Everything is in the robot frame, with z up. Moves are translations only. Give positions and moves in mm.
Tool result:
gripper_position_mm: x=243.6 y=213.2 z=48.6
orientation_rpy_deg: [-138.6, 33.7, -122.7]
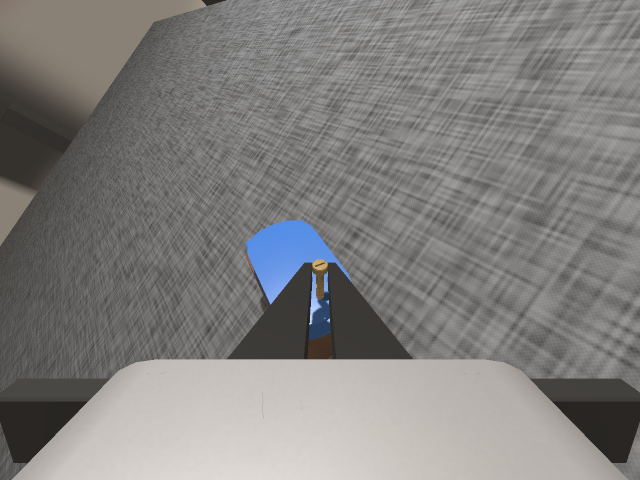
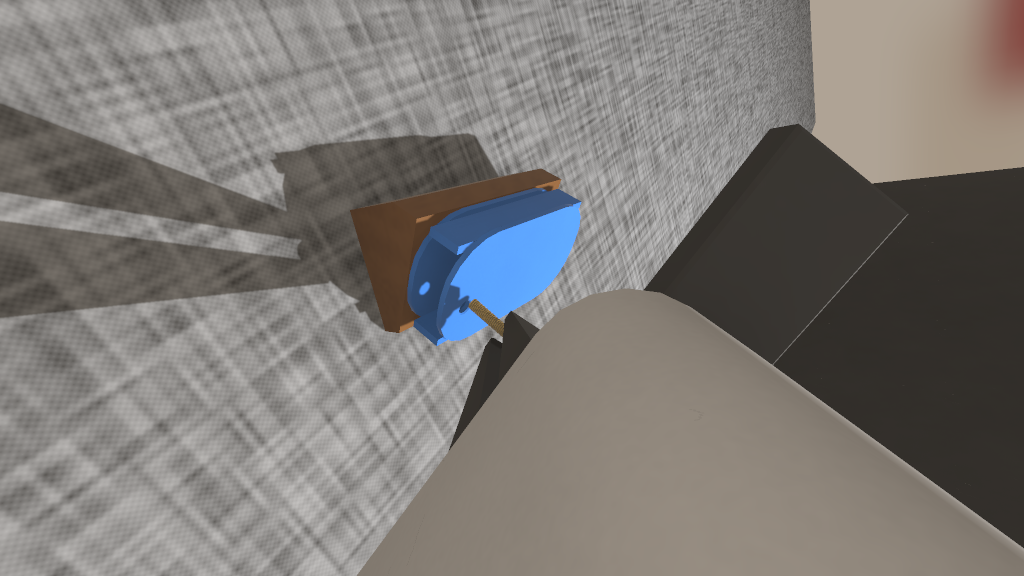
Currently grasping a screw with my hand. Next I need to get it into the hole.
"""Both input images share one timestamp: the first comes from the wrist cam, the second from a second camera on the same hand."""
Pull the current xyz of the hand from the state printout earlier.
x=243.6 y=213.2 z=48.6

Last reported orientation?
[-138.6, 33.7, -122.7]
